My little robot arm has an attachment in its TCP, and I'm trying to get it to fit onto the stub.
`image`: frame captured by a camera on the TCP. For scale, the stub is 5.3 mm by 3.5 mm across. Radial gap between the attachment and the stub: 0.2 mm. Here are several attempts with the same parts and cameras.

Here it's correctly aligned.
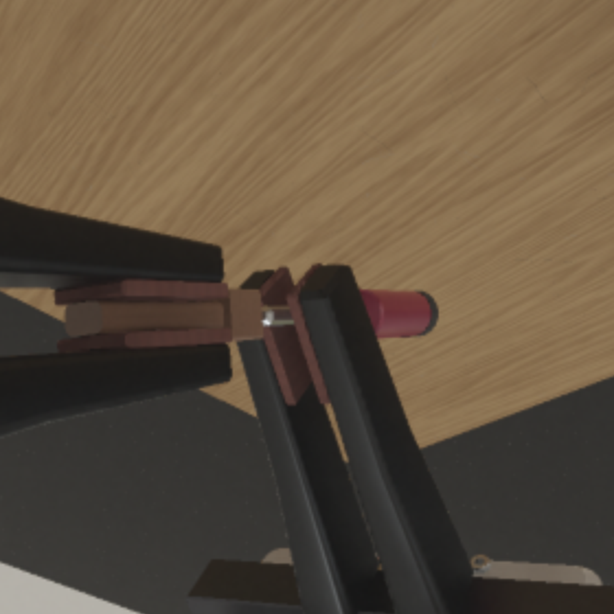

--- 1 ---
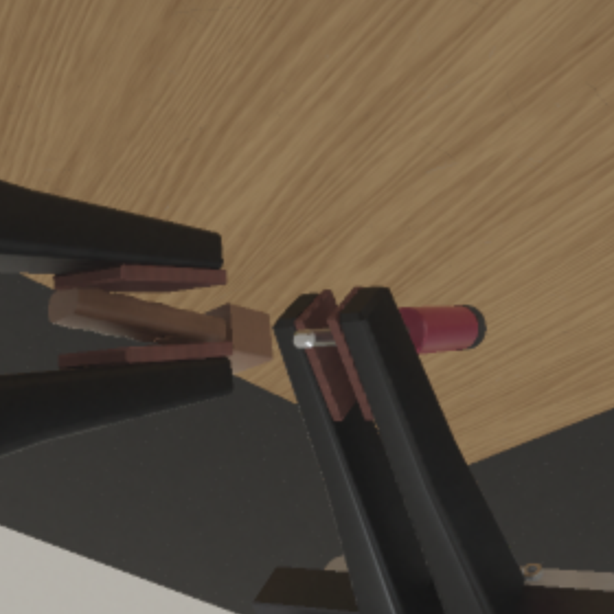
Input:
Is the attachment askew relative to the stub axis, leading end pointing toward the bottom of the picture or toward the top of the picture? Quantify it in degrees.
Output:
Down, 12°
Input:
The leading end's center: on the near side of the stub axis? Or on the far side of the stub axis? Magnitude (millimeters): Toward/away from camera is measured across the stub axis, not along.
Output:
Near side, 2.7 mm
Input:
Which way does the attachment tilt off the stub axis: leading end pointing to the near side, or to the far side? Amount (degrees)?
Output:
Near side, 6°
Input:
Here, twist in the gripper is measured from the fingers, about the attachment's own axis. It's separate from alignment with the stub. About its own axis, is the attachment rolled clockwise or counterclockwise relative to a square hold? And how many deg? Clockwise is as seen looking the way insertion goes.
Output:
Counterclockwise, 11°
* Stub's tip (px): (301, 338)
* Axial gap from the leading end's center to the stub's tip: 18.7 mm

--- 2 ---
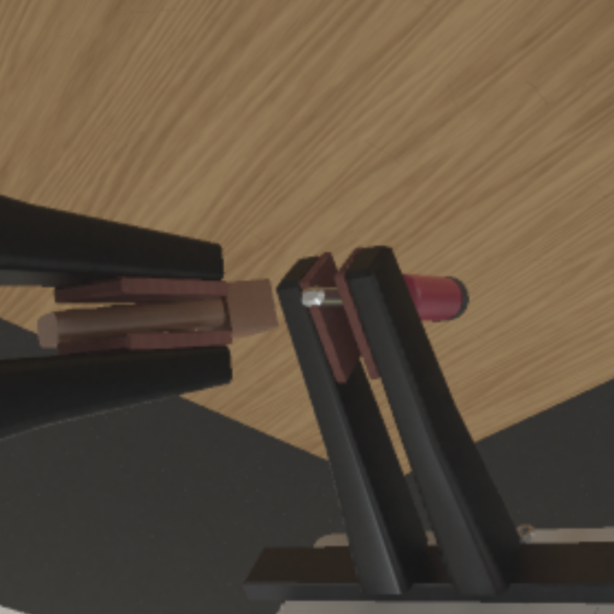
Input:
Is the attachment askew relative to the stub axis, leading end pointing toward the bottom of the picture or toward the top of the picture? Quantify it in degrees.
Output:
Up, 5°
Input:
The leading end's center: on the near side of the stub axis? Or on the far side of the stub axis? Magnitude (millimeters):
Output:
Near side, 1.2 mm
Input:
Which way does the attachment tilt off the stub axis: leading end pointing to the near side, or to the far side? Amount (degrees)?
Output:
Near side, 20°
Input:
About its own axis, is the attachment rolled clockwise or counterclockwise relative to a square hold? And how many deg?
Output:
Counterclockwise, 6°
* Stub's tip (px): (310, 296)
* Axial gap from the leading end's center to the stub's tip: 20.3 mm

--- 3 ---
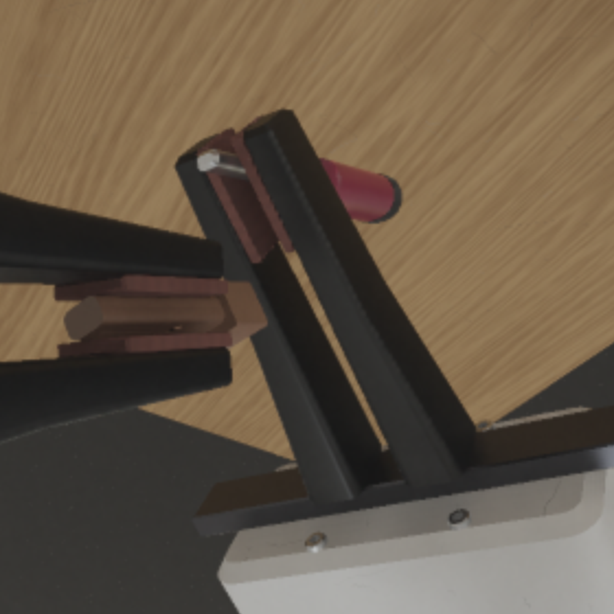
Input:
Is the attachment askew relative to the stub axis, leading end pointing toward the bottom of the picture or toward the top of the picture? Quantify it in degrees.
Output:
0°
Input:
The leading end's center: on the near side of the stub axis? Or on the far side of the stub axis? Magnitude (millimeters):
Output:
Near side, 11.1 mm
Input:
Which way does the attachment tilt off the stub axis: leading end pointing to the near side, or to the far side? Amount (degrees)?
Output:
0°
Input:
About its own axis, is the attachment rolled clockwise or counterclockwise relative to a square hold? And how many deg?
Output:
Counterclockwise, 22°
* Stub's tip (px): (205, 159)
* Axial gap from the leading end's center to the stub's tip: 0.2 mm

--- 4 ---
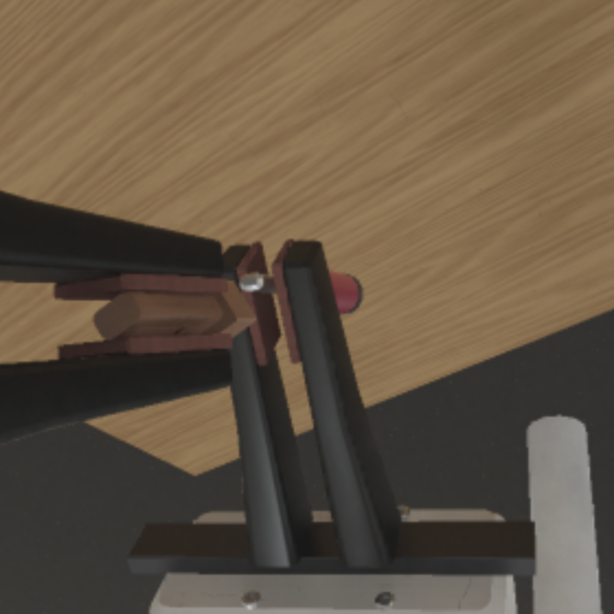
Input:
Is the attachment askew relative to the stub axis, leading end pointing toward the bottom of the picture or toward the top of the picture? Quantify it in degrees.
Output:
Up, 1°
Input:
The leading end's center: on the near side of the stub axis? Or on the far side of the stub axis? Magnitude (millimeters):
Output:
Near side, 5.6 mm
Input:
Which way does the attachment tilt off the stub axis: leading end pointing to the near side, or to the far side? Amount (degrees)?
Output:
0°
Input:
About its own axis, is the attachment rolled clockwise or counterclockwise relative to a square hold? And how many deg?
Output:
Counterclockwise, 29°
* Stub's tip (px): (250, 281)
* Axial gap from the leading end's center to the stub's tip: 26.3 mm

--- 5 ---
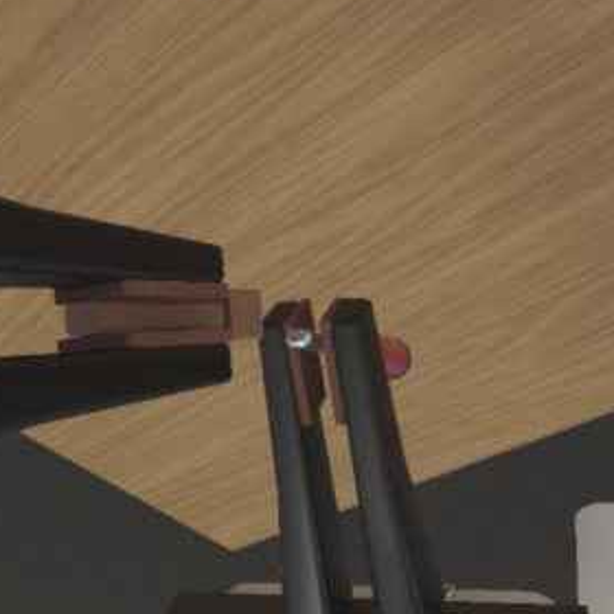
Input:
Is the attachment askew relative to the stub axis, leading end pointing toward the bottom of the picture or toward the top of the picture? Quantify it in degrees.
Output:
Up, 9°
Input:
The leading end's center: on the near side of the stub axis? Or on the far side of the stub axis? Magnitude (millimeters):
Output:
Far side, 2.2 mm
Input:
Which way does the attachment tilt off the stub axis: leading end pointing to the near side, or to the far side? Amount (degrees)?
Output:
Near side, 9°
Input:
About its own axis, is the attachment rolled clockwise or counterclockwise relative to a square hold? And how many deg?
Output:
0°
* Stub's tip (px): (296, 337)
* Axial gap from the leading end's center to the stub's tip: 24.9 mm
